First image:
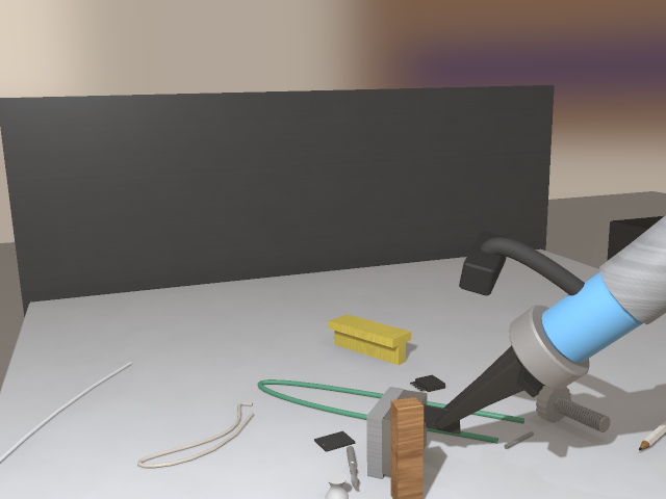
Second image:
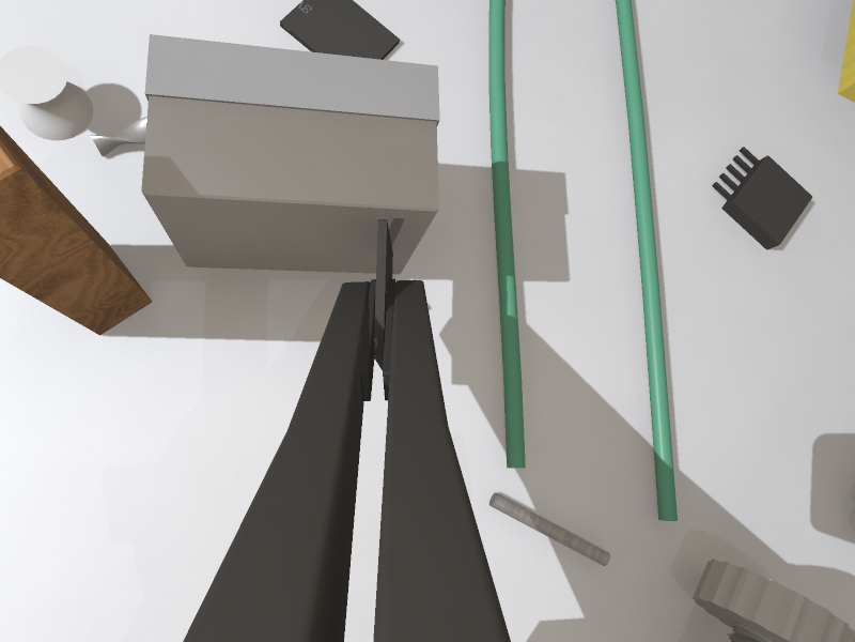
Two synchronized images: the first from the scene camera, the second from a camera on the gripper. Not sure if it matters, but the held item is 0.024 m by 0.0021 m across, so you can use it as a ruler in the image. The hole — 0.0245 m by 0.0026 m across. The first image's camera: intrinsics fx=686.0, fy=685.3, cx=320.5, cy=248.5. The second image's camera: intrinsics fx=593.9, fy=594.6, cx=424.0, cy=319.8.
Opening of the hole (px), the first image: [424, 415]
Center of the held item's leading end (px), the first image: [424, 416]
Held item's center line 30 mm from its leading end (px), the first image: [457, 422]
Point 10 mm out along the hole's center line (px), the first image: [435, 417]
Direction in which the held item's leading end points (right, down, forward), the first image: [-0.90, -0.09, 0.43]
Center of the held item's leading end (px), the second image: [386, 237]
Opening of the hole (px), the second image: [391, 236]
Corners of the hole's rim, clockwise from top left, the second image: [393, 218], [405, 218], [389, 252], [379, 252]
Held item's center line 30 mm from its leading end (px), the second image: [382, 356]
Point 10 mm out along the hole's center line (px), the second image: [391, 275]
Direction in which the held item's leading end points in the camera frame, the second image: [0.01, -0.98, 0.20]
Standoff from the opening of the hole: 0.2 mm
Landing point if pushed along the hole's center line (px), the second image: [386, 236]
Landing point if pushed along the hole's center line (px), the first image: [424, 416]

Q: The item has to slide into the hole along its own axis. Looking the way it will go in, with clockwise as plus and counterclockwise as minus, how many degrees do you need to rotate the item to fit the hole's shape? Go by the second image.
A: +12°

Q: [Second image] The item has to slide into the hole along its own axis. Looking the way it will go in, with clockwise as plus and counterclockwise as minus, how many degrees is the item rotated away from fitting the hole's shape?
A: -12°

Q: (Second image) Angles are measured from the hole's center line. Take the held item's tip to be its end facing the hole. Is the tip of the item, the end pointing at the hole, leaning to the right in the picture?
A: Yes

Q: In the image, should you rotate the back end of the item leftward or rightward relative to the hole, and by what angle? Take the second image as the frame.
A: Rightward, 2°
